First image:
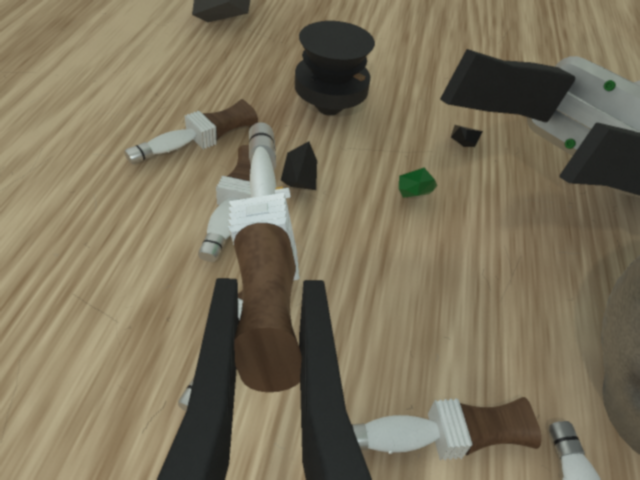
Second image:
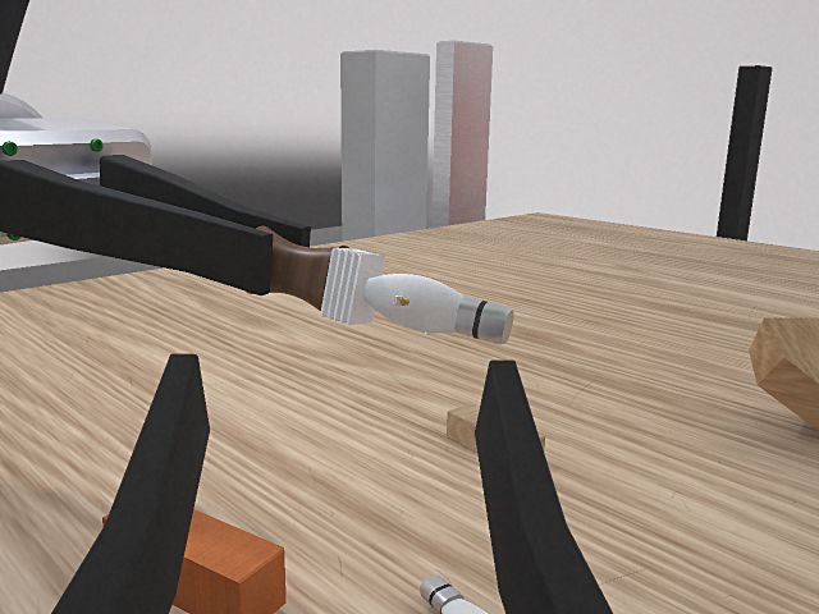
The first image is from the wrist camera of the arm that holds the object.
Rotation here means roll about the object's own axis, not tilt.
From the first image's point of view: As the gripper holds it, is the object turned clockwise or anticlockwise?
Anticlockwise
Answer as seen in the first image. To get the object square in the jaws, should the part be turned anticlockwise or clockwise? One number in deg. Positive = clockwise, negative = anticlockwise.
11
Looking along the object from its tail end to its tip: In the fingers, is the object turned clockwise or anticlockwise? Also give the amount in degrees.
Anticlockwise, 11°
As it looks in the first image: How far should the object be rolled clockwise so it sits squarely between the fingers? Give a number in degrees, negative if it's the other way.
11
